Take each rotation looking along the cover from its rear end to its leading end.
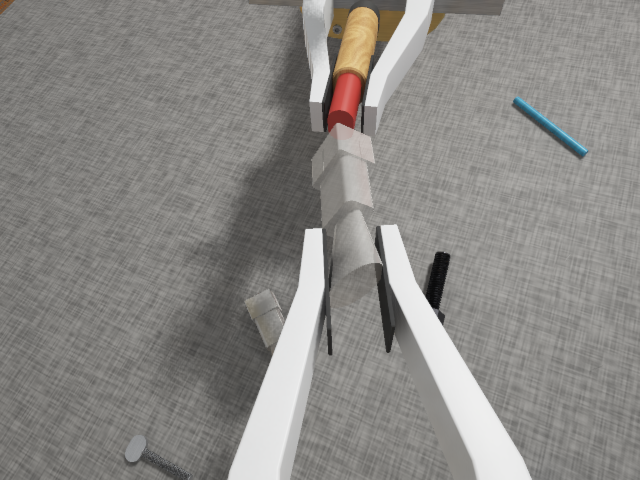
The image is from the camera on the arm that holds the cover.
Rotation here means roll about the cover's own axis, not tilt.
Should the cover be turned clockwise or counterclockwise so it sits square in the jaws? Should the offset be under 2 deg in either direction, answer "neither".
counterclockwise
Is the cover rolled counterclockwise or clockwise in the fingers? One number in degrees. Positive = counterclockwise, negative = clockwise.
-31
